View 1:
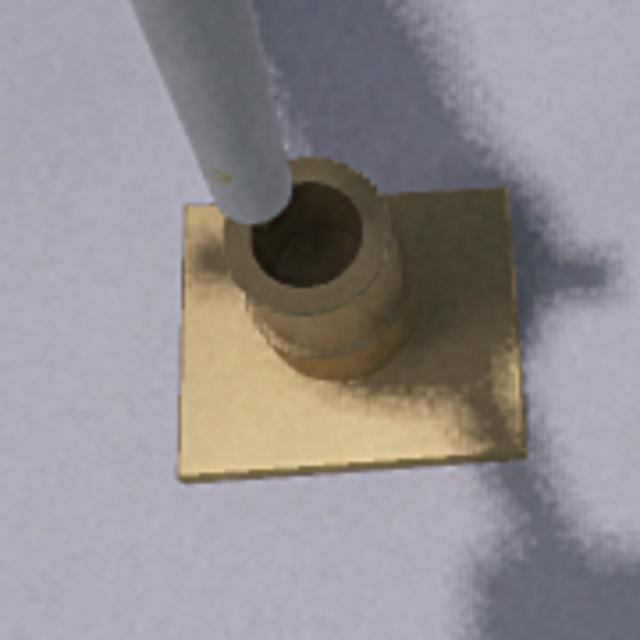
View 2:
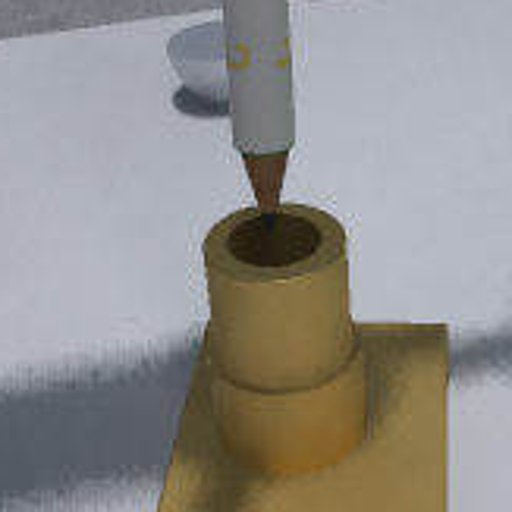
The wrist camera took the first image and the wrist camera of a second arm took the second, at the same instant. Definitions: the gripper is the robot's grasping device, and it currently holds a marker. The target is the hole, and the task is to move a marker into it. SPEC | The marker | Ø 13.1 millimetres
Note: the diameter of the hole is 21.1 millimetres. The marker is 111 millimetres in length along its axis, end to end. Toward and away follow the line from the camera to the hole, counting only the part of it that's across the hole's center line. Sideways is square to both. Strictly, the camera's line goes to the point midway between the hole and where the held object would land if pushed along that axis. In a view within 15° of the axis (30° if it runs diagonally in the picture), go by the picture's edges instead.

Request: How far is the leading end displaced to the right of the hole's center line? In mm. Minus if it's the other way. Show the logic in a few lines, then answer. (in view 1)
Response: Leading end at (264, 226), hole at (306, 233)
Gap along the axis ≈ 6.8 mm
Pushed straight in, it lands at (271, 237)
Its miss has a component of 33.1 px to the left
Scale that way ≈ 5.45 px/mm
Offset = 33.1 / 5.45 = 6.1 mm
Answer: -6.1
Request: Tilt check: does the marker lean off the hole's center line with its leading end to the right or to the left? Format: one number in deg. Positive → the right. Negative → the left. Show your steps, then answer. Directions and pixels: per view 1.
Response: Leading end at (264, 226)
50 mm back along its center line: (229, 115)
If it were straight, that would be at (200, 113)
The difference has a component of 24.3 px to the right
At about 7.22 px/mm, that's 24.3 / 7.22 = 3.4 mm
Its back end leans asin(3.4 / 50) = 4° that way, so its leading end points to the left
Answer: -4
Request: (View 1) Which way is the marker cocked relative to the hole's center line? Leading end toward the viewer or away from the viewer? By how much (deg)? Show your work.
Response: If it were straight, the marker would be seen about 22° from end-on
It's seen about 19° from end-on
Its back end leans 22 - 19 = 3° toward the viewer, so its leading end points away from the viewer
Answer: away, 3°
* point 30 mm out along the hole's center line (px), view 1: (279, 176)
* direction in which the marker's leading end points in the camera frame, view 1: [-0.13, 0.32, 0.94]
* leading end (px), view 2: (269, 230)
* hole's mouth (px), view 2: (274, 239)
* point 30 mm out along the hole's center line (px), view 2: (263, 119)
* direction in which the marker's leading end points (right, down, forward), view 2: [0.07, 0.91, 0.40]
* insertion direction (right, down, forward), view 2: [0.09, 0.88, 0.47]
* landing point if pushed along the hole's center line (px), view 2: (272, 256)
